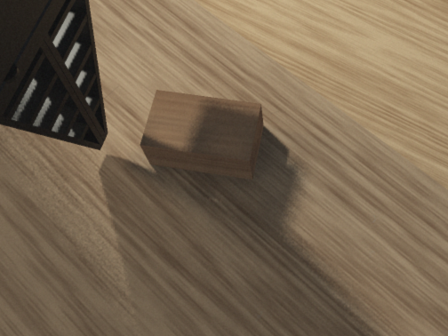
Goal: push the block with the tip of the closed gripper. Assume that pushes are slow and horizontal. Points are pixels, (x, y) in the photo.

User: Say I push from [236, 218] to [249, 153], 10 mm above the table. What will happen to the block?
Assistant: It slides, and turns counterclockwise by about 25° (seen from above).

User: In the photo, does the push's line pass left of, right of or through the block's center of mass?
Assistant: Right of it

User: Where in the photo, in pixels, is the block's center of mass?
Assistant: [204, 134]

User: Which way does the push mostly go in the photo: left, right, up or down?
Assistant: up
